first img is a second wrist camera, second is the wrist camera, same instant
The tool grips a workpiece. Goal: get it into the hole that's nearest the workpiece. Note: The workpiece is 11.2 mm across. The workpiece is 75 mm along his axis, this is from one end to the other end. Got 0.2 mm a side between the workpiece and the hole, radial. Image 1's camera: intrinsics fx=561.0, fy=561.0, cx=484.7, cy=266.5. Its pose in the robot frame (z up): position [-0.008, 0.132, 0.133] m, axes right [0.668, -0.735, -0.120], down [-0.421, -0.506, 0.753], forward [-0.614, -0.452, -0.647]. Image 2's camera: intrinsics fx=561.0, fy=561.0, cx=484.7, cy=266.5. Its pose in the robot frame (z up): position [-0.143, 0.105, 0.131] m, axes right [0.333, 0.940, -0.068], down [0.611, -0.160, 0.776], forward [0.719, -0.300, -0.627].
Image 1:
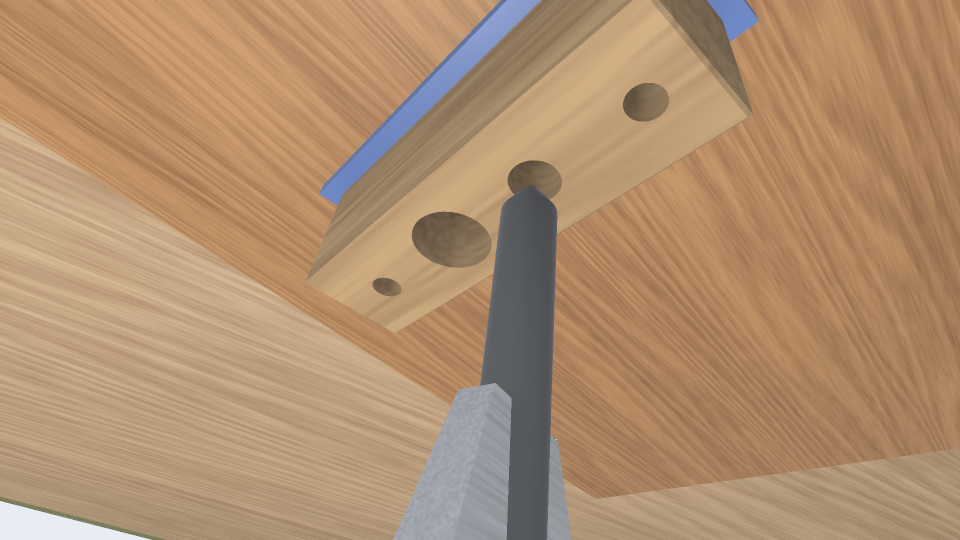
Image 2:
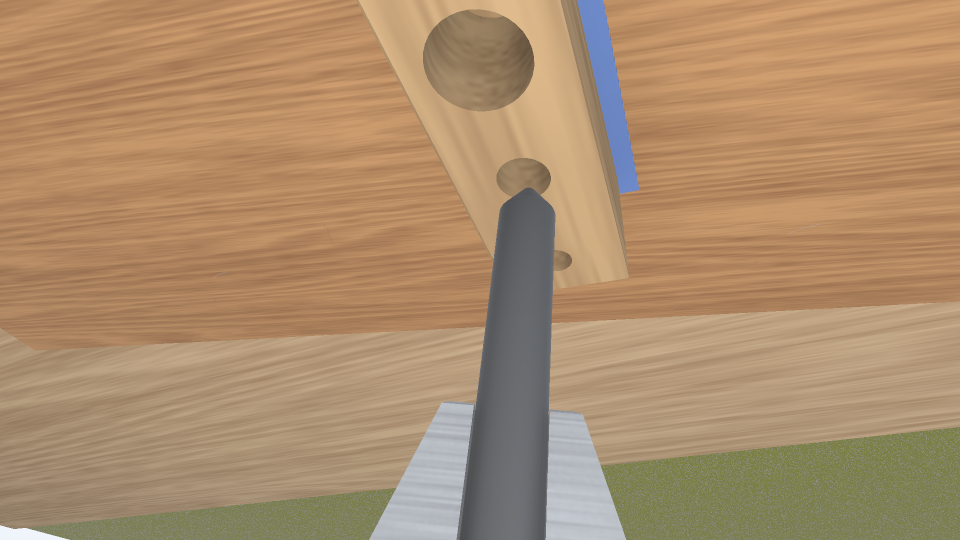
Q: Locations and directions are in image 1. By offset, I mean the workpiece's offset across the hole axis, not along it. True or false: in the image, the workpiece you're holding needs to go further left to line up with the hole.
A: False
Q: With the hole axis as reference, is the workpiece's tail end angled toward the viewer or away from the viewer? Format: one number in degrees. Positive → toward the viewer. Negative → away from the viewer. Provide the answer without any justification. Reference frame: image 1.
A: -2
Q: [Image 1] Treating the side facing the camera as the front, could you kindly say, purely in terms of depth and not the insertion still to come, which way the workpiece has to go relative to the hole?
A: Toward the back
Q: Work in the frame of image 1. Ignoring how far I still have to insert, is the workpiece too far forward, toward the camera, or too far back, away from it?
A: It's too far forward.
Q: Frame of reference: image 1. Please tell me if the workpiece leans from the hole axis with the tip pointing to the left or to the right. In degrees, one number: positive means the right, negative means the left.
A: -1
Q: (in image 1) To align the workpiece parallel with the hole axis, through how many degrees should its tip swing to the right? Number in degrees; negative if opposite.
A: 1
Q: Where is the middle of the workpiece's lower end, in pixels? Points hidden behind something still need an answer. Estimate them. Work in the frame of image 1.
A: (530, 190)
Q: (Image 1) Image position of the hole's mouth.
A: (534, 181)
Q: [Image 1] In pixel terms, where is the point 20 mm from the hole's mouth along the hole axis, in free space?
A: (528, 251)
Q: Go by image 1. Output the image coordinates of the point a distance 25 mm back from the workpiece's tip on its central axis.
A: (523, 287)
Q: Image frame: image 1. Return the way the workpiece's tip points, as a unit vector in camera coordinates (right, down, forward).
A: [0.10, -0.77, 0.63]
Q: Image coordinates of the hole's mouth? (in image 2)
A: (523, 179)
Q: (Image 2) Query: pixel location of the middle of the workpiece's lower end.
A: (529, 192)
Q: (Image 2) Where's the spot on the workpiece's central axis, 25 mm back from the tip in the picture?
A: (521, 289)
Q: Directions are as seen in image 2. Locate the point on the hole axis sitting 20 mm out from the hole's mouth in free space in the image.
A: (520, 250)
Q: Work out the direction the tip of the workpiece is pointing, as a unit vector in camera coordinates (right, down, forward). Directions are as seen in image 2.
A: [0.10, -0.77, 0.63]
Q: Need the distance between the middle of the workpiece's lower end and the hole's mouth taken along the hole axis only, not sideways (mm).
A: 4.1
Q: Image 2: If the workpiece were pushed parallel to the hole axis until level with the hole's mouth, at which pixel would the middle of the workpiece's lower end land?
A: (529, 179)
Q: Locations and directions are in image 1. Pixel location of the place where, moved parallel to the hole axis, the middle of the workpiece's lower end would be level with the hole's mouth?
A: (532, 177)
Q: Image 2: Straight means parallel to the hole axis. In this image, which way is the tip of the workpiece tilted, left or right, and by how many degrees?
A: Right, 2 degrees
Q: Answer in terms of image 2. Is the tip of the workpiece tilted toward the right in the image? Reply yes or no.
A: yes
